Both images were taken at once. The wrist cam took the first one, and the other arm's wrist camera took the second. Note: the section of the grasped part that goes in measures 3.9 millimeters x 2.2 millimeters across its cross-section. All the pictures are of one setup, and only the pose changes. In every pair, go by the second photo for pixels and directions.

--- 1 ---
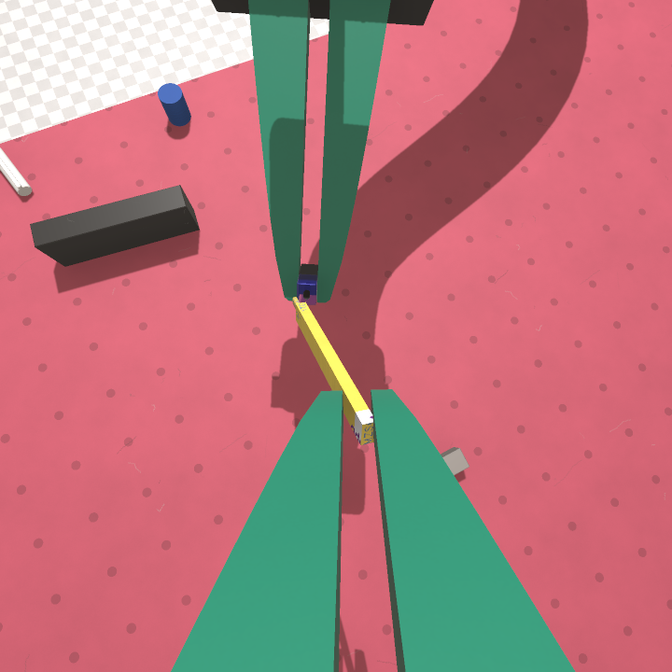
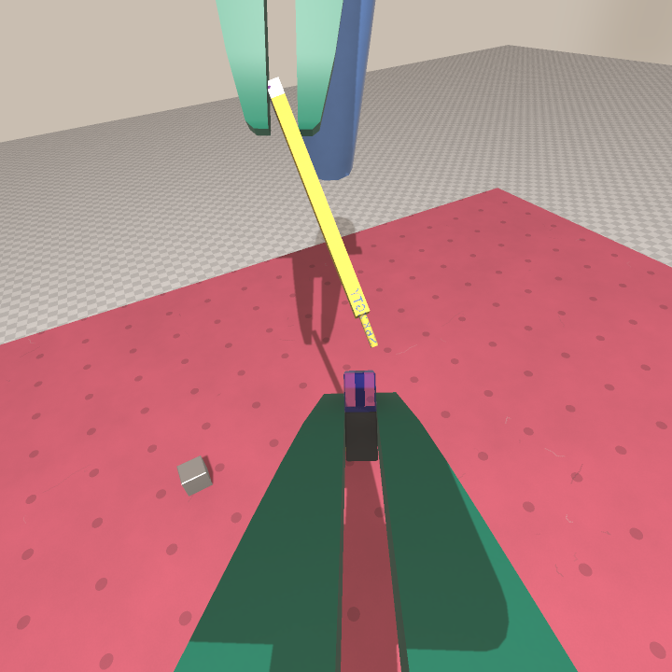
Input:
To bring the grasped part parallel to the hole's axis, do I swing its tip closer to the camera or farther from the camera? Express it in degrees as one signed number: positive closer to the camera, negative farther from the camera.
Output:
-0.7
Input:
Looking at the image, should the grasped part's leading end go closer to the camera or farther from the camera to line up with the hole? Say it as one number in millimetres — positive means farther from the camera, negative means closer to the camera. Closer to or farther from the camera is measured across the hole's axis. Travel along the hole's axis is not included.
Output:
0
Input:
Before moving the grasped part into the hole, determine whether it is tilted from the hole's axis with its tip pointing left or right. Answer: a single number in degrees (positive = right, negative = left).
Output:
19.6
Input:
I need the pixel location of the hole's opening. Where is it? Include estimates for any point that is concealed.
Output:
[359, 371]

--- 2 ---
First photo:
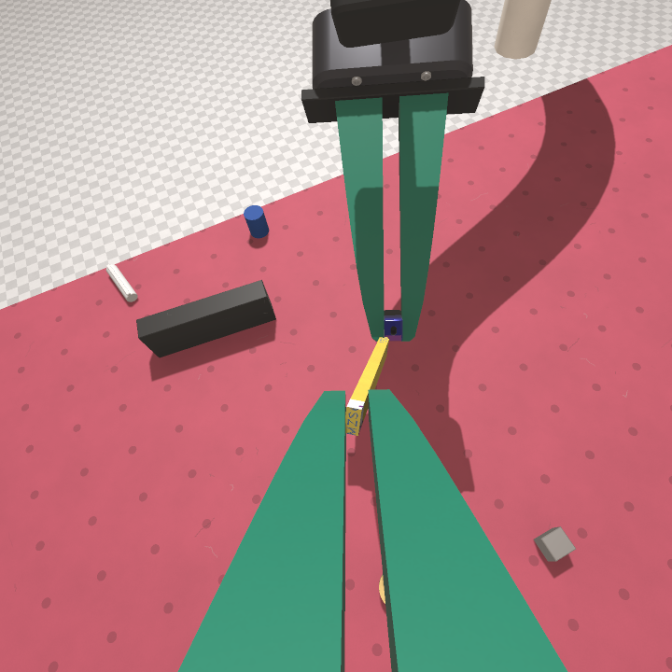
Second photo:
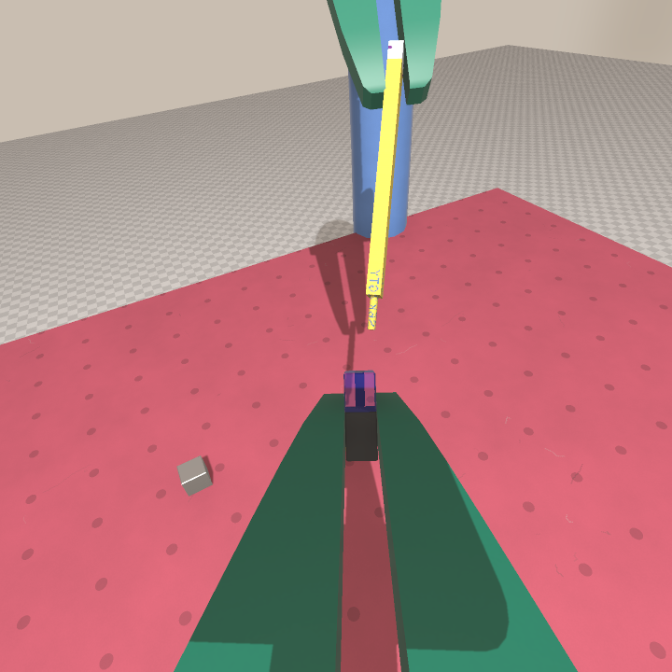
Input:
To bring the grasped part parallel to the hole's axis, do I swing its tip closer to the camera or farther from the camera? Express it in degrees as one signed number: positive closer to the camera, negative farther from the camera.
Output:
0.0
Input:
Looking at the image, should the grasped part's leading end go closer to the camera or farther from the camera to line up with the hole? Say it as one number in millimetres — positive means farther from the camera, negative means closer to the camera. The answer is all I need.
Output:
-2
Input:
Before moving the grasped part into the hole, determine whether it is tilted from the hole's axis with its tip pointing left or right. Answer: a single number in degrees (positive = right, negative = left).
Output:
-6.9
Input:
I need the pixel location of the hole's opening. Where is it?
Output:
[359, 371]

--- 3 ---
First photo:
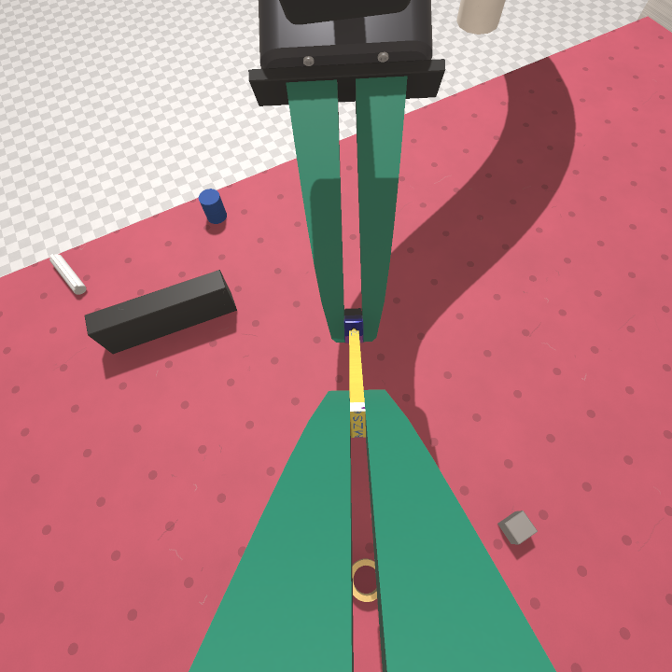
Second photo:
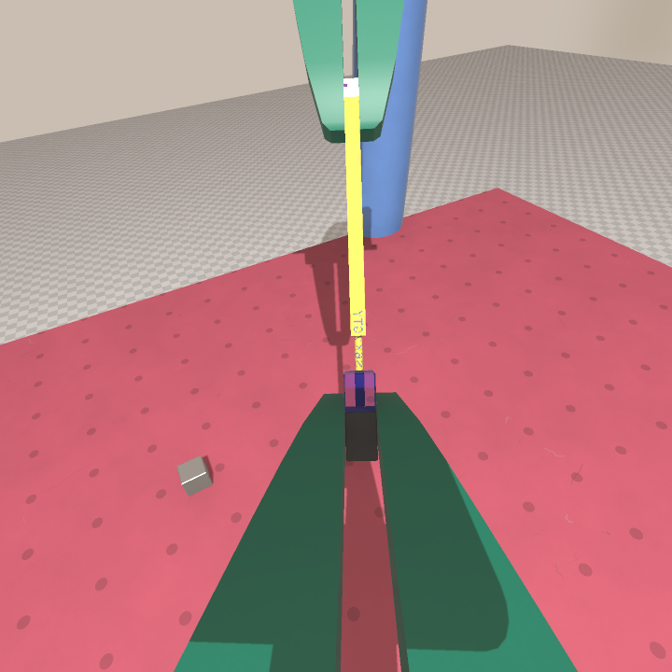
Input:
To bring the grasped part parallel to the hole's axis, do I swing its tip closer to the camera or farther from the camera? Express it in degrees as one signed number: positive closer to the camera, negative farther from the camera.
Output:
0.0
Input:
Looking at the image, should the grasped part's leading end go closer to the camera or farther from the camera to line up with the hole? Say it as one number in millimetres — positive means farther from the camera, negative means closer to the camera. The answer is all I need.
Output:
0
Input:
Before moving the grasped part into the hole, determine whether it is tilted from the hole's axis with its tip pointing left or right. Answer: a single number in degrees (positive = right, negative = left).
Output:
0.0
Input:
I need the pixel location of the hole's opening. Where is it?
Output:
[359, 371]

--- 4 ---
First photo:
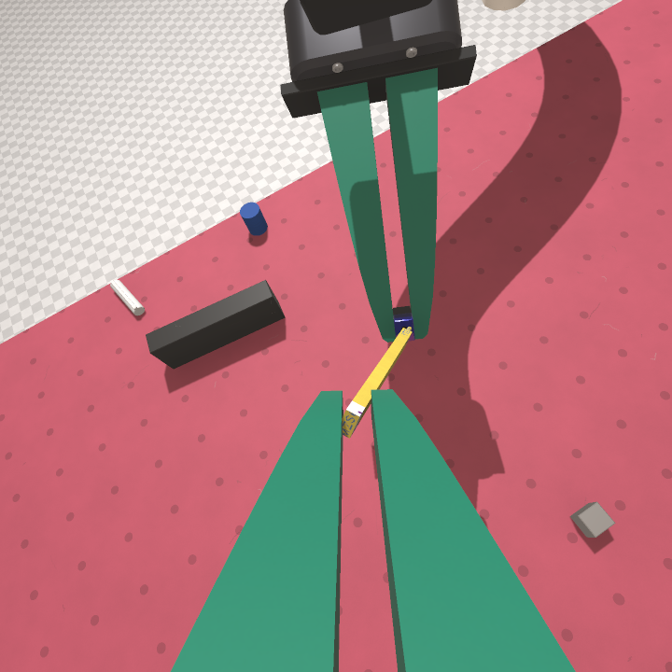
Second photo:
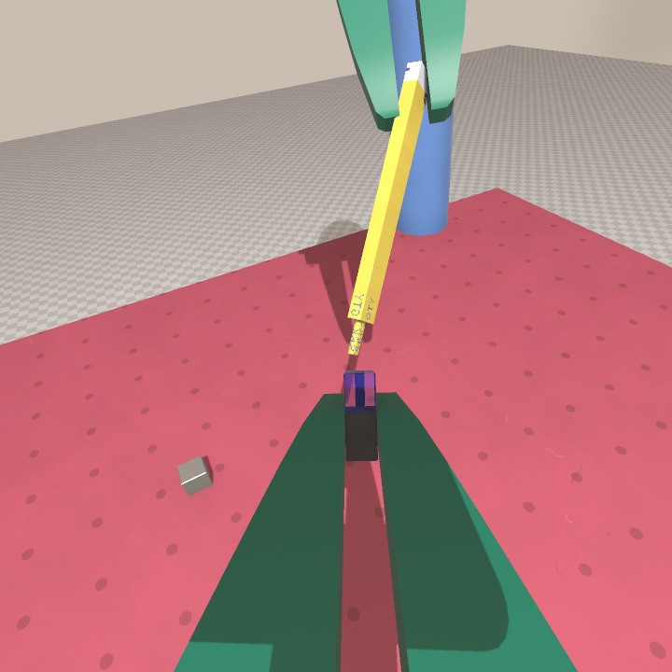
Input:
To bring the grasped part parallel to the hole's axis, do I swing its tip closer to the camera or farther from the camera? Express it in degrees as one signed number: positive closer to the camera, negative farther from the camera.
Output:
0.7
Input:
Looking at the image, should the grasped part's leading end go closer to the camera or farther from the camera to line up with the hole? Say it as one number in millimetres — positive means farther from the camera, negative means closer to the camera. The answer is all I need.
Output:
2
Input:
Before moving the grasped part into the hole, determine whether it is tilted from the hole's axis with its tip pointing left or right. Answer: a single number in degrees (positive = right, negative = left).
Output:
-15.0
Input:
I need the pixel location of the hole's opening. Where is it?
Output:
[359, 371]

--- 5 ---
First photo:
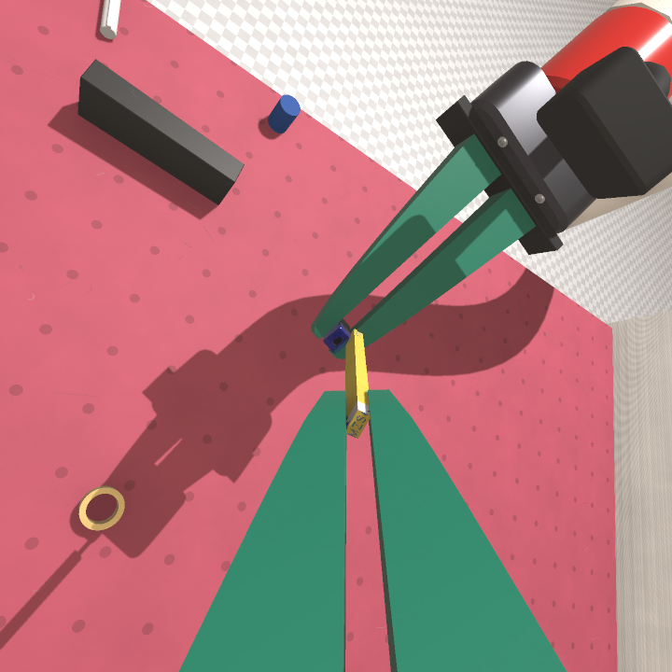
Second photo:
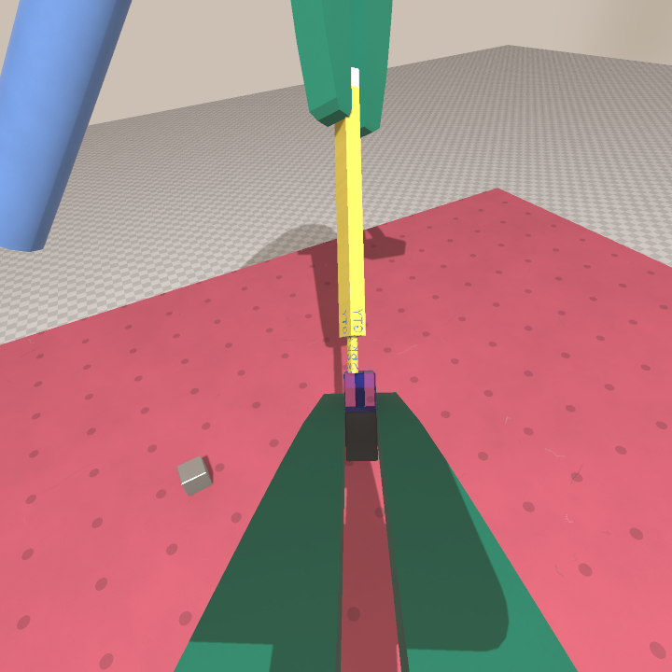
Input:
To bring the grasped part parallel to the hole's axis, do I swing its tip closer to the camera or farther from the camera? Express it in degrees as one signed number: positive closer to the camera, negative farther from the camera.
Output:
-2.1
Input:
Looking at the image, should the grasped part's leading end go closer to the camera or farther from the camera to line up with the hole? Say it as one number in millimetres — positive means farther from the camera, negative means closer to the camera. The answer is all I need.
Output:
8
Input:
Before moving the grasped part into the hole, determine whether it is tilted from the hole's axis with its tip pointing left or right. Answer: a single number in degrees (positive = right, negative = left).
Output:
-0.2
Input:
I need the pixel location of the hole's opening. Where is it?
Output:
[359, 371]
